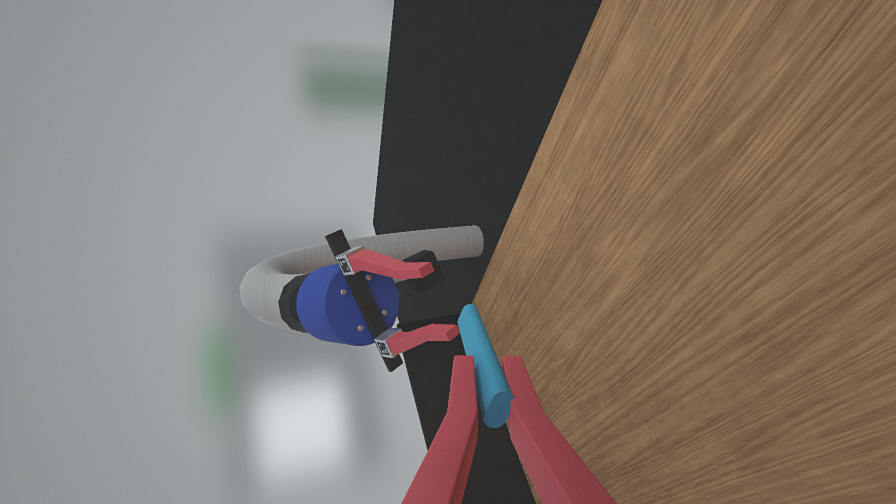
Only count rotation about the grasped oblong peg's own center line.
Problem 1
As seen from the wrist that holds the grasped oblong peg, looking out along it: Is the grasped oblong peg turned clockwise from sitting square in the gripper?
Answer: yes

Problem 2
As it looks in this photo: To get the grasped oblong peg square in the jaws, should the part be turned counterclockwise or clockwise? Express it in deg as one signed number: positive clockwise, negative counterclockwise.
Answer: -22.4

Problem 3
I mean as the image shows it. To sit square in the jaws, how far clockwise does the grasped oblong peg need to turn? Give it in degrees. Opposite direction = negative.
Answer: -22.4
